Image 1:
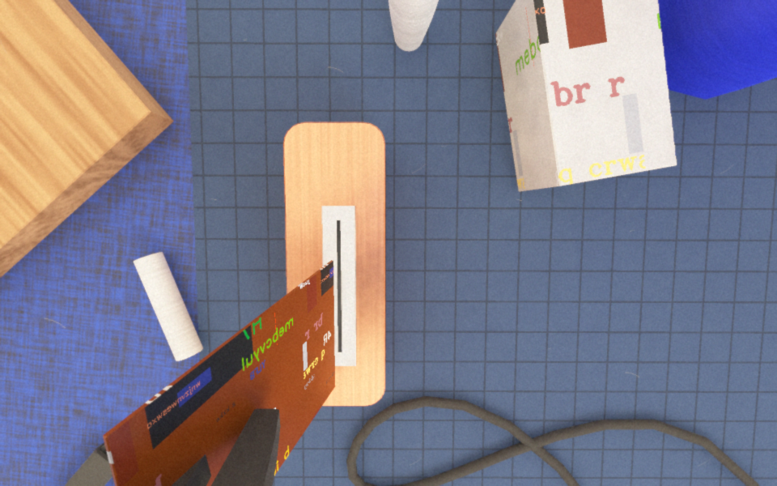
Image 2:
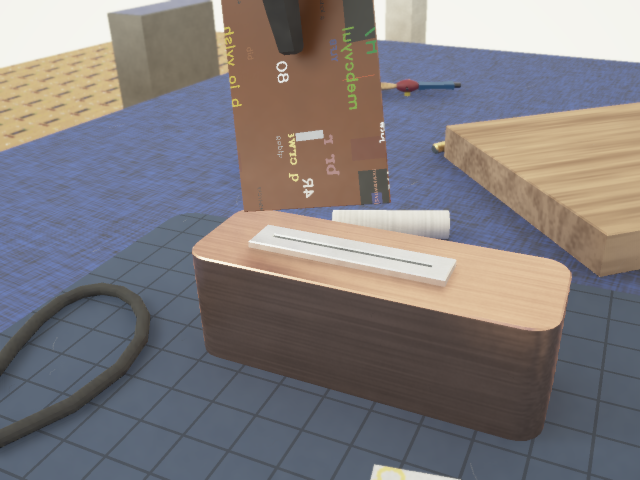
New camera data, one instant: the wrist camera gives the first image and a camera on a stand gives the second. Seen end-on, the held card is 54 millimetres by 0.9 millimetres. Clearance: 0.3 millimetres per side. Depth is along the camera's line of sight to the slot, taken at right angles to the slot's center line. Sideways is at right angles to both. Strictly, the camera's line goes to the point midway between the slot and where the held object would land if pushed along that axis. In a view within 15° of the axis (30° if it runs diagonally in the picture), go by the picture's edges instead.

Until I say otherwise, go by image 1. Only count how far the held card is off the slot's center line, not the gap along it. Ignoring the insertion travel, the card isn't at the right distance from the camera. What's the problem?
It's too far from the camera.
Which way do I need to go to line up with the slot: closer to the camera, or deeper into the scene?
Closer to the camera.
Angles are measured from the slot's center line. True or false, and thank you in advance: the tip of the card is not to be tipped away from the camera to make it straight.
False
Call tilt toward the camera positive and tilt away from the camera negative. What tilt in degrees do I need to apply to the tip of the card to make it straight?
-20°
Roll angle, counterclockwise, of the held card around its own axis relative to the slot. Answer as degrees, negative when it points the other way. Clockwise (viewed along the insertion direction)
-4
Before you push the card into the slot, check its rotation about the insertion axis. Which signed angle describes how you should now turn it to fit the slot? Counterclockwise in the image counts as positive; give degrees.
+4°
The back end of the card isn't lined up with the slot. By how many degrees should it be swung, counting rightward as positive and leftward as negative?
+9°
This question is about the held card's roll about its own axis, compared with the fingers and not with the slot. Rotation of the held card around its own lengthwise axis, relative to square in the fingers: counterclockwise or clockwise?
clockwise
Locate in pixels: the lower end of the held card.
(333, 326)
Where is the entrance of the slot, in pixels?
(339, 287)
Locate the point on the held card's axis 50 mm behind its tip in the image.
(253, 417)
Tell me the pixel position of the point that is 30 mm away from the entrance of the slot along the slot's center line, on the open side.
(327, 305)
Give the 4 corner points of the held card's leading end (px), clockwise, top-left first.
(331, 263), (333, 263), (335, 383), (333, 382)
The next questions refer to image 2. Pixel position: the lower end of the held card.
(312, 207)
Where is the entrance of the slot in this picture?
(348, 249)
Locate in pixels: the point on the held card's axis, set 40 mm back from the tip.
(300, 80)
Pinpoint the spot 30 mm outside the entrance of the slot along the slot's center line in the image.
(347, 161)
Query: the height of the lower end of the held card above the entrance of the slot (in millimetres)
12.3 mm
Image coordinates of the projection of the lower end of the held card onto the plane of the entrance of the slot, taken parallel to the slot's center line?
(314, 241)
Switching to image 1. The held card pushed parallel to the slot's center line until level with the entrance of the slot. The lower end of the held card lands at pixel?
(337, 317)
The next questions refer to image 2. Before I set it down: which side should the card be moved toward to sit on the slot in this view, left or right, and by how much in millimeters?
Right, 11.2 millimeters
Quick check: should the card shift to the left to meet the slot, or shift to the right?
It should shift to the right.
